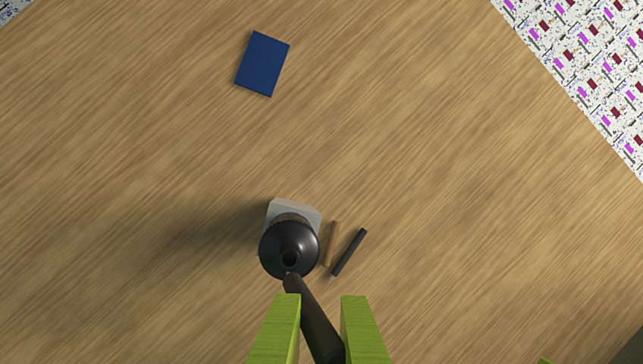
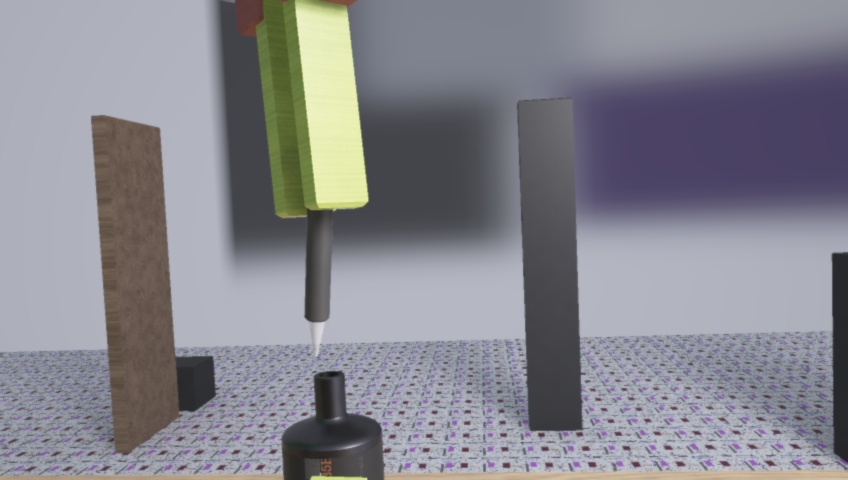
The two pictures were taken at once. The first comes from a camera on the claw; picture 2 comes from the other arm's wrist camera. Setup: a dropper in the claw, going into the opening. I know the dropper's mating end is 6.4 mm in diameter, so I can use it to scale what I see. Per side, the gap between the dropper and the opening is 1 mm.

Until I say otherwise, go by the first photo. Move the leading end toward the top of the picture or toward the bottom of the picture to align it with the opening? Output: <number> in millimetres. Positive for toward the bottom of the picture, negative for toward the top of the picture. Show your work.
Leading end at (287, 272), opening at (289, 259)
Gap along the axis ≈ 8.4 mm
Pushed straight in, it lands at (287, 268)
Its miss has a component of 8.8 px toward the bottom of the picture
Scale that way ≈ 1.74 px/mm
Offset = 8.8 / 1.74 = 5.1 mm
Final answer: -5.1
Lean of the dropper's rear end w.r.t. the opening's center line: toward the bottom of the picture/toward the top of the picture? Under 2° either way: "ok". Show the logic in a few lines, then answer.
Leading end at (287, 272)
50 mm back along its center line: (307, 311)
If it were straight, that would be at (285, 311)
The difference has a component of 1.1 px toward the bottom of the picture
At about 2.64 px/mm, that's 1.1 / 2.64 = 0.4 mm
Its rear end leans asin(0.4 / 50) = 0° that way
Final answer: ok
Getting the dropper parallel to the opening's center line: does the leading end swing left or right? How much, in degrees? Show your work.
Leading end at (287, 272)
50 mm back along its center line: (307, 311)
If it were straight, that would be at (285, 311)
The difference has a component of 21.9 px right
At about 2.65 px/mm, that's 21.9 / 2.65 = 8.3 mm
Its rear end leans asin(8.3 / 50) = 10° that way, so its leading end points left
Final answer: Right, 10°
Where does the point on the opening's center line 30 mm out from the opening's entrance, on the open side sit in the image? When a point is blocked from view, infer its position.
(288, 275)
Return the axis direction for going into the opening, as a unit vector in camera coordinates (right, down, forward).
[-0.10, 0.00, 0.99]
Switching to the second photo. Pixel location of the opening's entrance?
(329, 374)
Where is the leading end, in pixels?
(315, 355)
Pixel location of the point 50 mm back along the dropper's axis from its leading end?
(319, 232)
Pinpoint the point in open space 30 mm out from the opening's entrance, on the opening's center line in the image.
(325, 300)
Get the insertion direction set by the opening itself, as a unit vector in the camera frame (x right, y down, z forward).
[0.04, 1.00, 0.06]
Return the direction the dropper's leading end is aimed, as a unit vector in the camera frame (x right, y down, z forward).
[-0.06, 0.98, 0.19]
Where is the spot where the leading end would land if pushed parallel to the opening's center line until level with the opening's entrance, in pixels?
(316, 376)
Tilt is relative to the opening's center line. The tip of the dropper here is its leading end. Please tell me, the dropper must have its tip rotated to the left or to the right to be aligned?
To the right.
